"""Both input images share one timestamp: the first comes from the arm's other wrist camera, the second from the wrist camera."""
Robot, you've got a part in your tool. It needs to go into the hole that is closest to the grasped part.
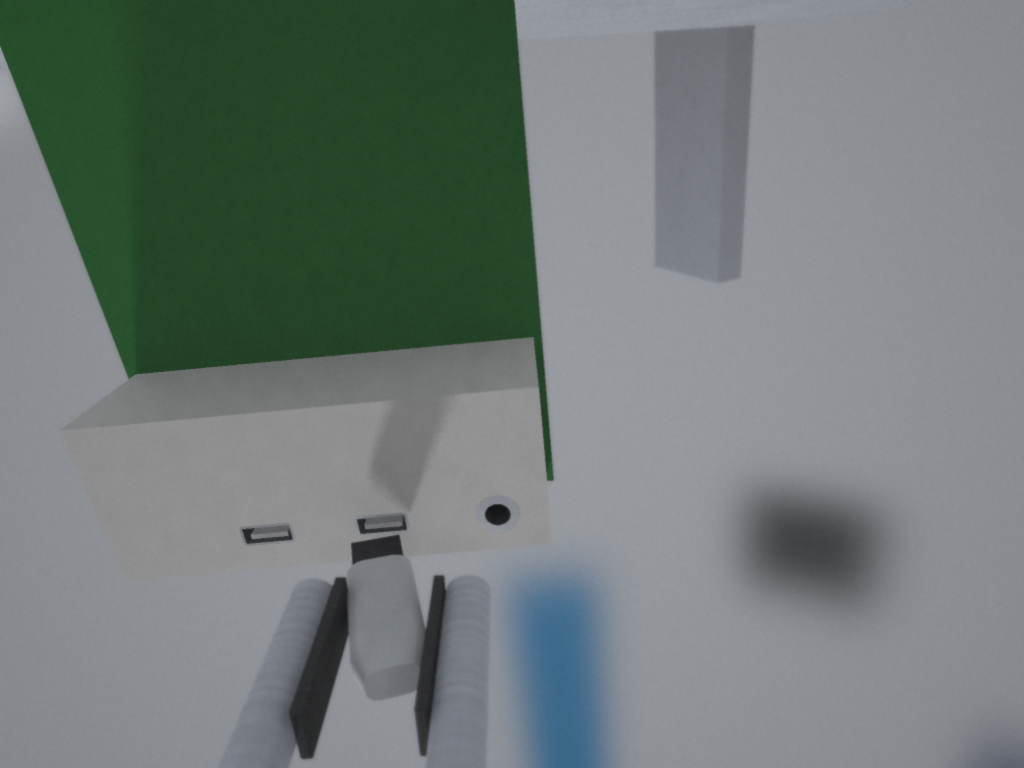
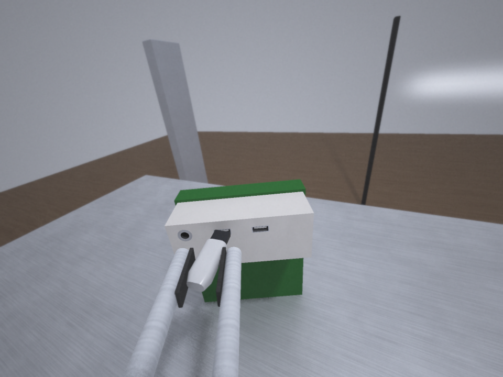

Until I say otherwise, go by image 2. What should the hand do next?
Swing the part's back end 14° right and 7° to the near side, pivoting on its leading end. Turn it 5° counterclockwise, as seen from its back end. Move the part 3 mm to the far side. Then slide it straight in.

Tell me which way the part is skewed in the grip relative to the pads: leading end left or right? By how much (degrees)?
15° right

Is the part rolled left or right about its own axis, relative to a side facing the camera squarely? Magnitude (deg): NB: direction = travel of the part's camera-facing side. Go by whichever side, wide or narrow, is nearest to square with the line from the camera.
25° left
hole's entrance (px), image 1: [382, 524]
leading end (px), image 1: [376, 545]
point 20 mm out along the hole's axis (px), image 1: [366, 578]
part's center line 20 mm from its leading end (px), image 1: [382, 596]
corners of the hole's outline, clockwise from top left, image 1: [356, 519], [404, 514], [407, 530], [360, 534]
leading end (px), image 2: [223, 232]
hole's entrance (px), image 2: [222, 232]
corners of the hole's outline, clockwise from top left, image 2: [214, 230], [229, 229], [230, 234], [215, 235]
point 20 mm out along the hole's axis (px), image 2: [219, 251]
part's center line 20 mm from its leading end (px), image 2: [212, 253]
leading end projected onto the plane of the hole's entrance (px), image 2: [223, 229]
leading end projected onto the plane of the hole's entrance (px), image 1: [379, 534]
